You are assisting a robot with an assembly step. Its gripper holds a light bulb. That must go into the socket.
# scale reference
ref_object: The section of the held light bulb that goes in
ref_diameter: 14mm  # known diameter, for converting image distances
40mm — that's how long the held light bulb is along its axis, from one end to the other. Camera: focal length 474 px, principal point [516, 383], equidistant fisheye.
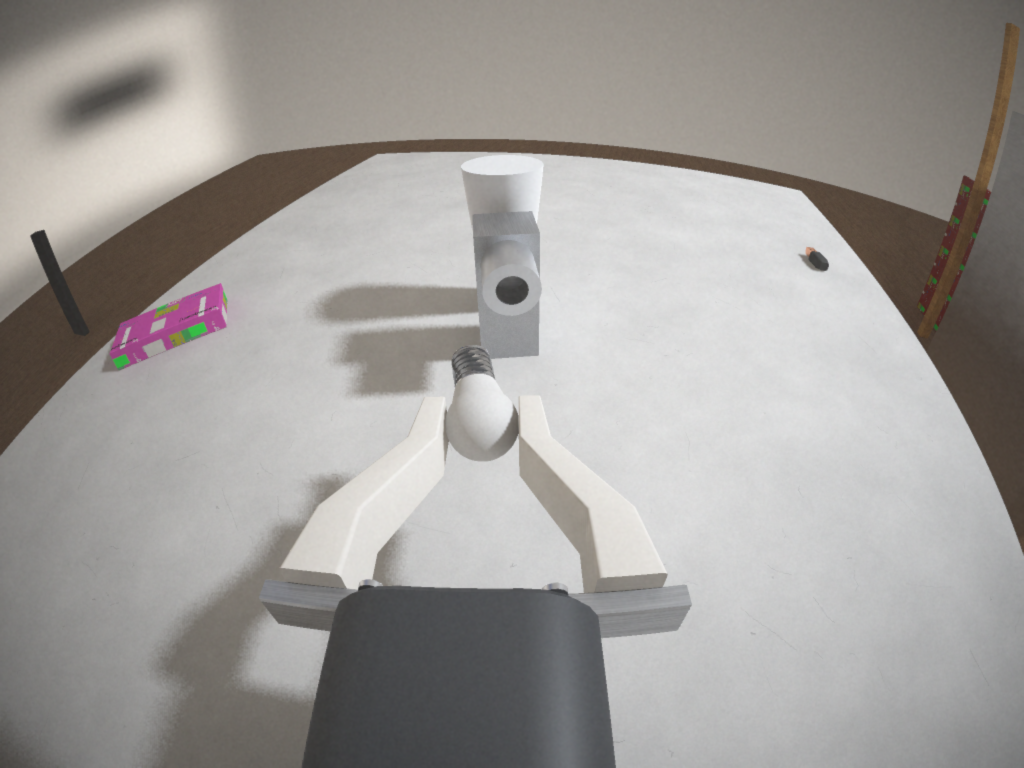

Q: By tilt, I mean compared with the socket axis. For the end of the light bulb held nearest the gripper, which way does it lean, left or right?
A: right
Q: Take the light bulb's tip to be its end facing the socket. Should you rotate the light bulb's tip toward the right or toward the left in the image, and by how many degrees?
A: Toward the right, 5°
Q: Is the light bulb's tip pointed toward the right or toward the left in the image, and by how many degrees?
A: Toward the left, 5°
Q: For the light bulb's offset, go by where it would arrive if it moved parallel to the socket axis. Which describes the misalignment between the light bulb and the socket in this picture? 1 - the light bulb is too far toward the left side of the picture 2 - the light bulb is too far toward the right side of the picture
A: 1
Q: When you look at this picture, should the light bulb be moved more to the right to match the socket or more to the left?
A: right
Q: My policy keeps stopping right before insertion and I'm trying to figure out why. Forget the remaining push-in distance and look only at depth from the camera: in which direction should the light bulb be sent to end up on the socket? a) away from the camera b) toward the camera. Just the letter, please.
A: a
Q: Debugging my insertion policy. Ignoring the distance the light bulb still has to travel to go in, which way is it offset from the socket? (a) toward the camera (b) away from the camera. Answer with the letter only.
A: a
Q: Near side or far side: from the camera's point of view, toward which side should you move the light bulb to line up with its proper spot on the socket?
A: Far side
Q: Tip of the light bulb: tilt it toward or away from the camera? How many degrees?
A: Away, 8°
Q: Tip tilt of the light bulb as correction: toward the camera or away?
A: As correction, the tip should be tilted 8° away from the camera.
